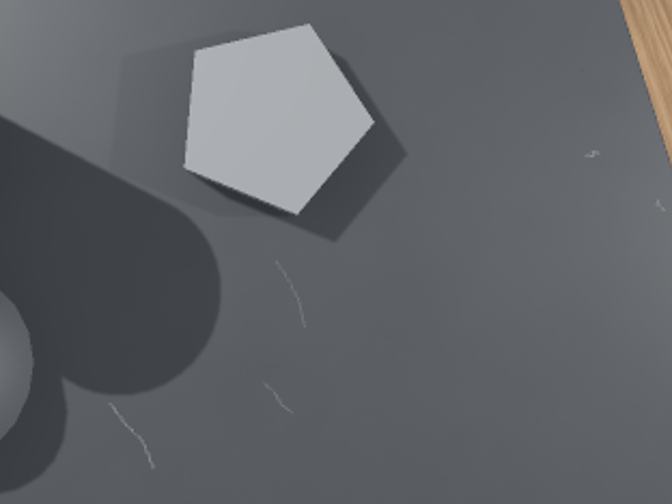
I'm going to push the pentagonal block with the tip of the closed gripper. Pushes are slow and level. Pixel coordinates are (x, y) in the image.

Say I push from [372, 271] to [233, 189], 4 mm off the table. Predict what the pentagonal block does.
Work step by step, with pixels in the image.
In the image, it goes mostly left.
The center of mass is at [271, 118].
The push's line passes below the center of mass.
Pushing left, below the center of mass, turns it clockwise.
Answer: It slides, and turns clockwise by about 35° (seen from above).
